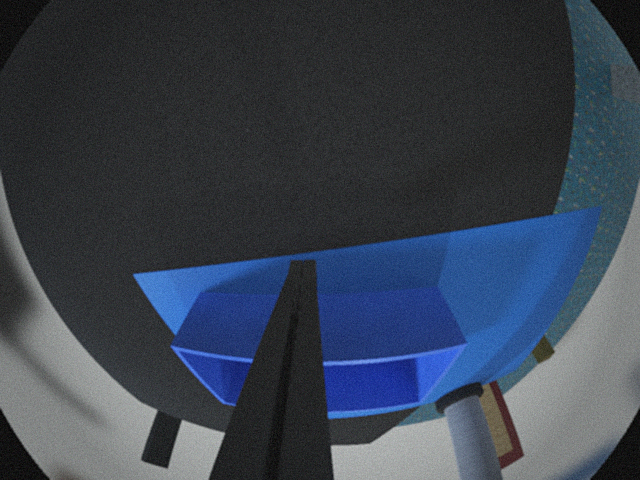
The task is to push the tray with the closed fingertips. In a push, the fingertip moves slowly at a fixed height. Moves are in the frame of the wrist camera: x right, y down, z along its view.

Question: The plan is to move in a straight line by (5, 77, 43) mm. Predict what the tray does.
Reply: It slides along with almost no turn.

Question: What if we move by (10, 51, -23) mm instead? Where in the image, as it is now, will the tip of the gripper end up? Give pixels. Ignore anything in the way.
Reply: (326, 398)

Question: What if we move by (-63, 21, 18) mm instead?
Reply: (201, 300)
